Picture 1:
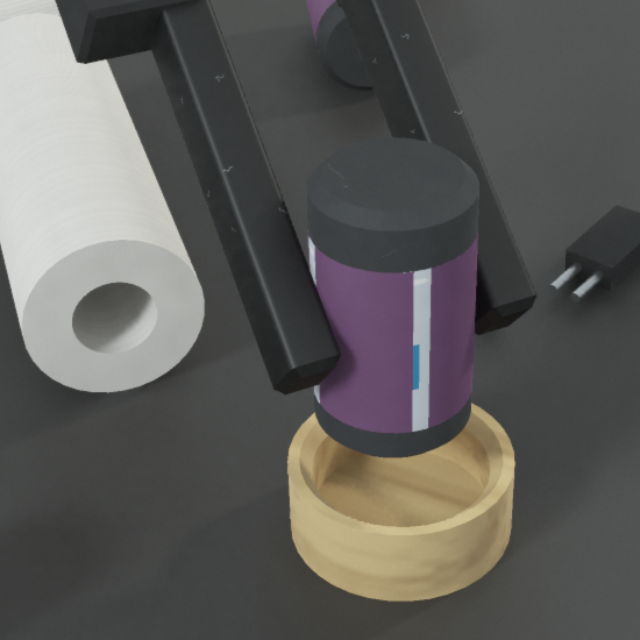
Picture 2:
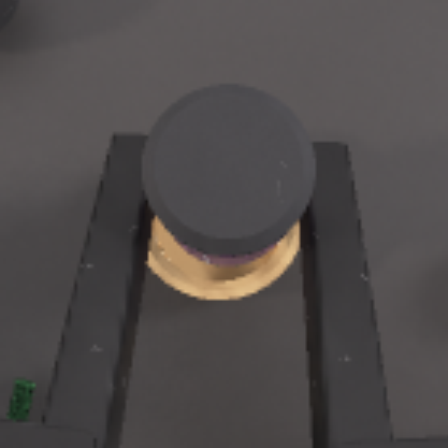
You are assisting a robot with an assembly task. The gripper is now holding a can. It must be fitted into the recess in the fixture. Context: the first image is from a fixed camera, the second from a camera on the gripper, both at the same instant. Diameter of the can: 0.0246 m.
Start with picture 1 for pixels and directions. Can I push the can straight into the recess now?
Yes. It's lined up and straight, so slide it straight in.
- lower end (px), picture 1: (392, 415)
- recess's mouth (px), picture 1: (401, 456)
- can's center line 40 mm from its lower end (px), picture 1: (392, 197)
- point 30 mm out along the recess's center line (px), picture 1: (401, 305)
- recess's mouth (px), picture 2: (218, 213)
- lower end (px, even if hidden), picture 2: (227, 205)
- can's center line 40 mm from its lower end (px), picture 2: (228, 170)
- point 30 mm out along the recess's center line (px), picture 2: (217, 192)
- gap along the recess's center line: 9.7 mm
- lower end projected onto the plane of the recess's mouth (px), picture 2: (227, 210)
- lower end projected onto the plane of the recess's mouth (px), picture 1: (392, 462)
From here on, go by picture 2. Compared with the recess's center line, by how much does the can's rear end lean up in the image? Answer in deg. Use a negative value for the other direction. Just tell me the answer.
0
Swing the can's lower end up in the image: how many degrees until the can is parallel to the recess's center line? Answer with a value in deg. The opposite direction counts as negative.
0
